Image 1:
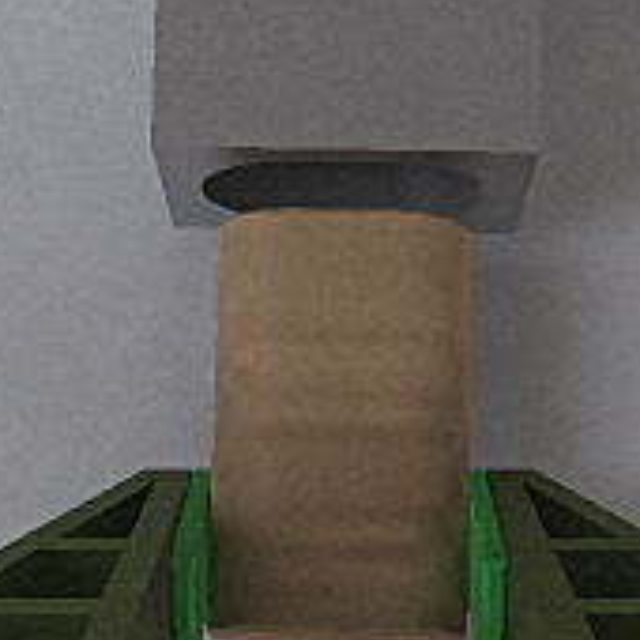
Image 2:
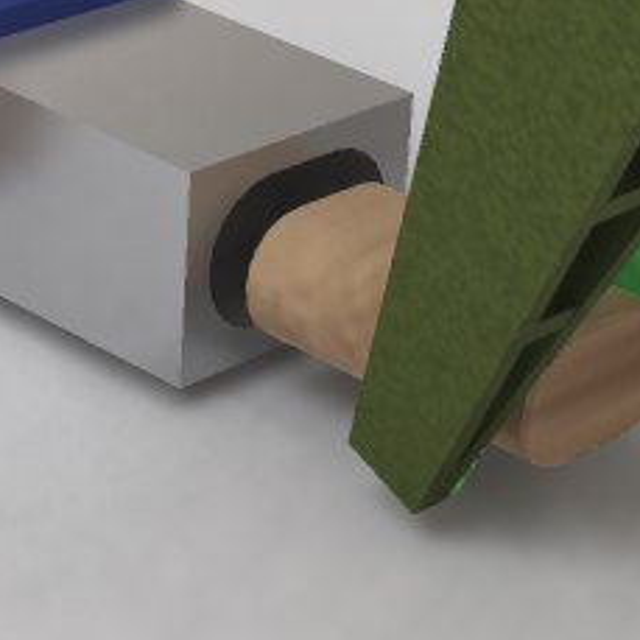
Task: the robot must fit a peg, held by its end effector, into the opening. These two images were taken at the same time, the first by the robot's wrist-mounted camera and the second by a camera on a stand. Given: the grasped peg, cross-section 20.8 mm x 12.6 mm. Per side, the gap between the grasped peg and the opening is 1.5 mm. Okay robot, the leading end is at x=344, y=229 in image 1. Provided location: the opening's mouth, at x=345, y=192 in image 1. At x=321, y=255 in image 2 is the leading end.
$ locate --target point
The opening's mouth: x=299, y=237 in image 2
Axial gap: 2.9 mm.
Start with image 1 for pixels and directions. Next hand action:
It's lined up and straight, so slide it straight in.
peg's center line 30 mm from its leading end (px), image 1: x=338, y=593
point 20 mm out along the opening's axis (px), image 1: x=340, y=432
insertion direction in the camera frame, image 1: [0.02, -0.99, 0.16]
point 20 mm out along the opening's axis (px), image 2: x=459, y=310
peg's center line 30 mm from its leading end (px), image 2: x=569, y=370
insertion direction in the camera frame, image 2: [-0.73, -0.28, 0.63]
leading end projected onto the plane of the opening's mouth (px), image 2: x=299, y=245
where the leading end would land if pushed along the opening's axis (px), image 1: x=345, y=195
